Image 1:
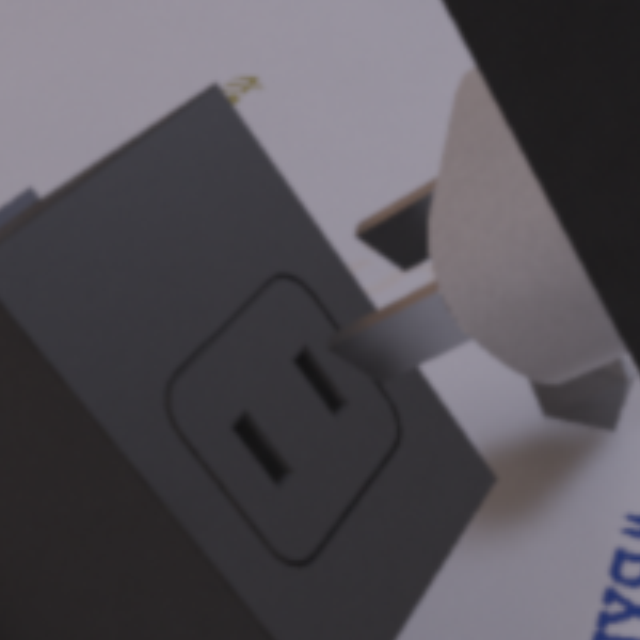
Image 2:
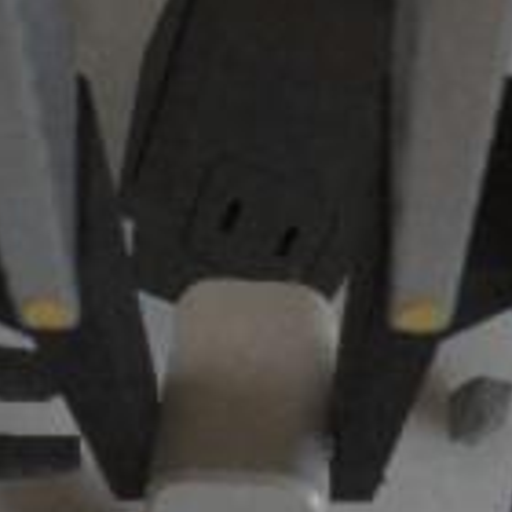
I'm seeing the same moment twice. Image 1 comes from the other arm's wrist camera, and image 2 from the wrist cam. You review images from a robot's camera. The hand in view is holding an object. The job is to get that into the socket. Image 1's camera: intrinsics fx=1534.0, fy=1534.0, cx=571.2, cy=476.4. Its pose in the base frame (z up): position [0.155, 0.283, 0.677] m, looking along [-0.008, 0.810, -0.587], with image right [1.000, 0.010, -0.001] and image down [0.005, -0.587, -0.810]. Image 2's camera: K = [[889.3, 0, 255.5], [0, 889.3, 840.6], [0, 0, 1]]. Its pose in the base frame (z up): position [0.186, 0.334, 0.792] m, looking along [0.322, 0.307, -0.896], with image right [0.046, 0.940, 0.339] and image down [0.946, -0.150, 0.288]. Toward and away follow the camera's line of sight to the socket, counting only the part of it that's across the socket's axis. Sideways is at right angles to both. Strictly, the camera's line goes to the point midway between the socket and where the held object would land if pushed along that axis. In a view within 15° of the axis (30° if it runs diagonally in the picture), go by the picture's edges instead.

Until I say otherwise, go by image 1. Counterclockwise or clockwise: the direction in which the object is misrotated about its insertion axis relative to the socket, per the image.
counterclockwise

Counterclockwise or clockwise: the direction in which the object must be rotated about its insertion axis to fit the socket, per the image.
clockwise

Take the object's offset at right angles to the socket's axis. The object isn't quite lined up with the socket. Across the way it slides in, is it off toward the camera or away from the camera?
toward

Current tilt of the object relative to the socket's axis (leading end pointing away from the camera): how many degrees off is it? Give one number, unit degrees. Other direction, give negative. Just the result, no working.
+5

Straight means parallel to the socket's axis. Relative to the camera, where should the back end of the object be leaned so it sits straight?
Away from the camera
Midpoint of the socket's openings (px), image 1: (292, 415)
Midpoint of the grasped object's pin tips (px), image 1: (366, 304)
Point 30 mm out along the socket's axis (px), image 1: (526, 305)
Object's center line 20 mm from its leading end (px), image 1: (524, 219)
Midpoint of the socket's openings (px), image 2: (258, 231)
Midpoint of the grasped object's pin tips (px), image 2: (263, 258)
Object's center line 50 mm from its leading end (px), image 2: (241, 454)
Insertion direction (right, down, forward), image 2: [0.01, -0.95, 0.33]
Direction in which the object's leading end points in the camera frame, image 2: [0.08, -0.92, 0.39]
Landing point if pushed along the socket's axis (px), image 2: (264, 194)
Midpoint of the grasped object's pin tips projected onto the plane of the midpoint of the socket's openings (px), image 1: (239, 368)

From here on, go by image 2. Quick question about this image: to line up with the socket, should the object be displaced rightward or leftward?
It should be displaced leftward.

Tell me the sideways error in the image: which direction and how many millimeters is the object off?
Right, 1.0 mm

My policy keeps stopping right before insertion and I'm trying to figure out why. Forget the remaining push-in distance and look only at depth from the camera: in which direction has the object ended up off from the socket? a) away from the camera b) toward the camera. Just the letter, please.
b

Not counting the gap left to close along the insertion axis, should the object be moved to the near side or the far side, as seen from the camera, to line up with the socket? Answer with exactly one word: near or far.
far
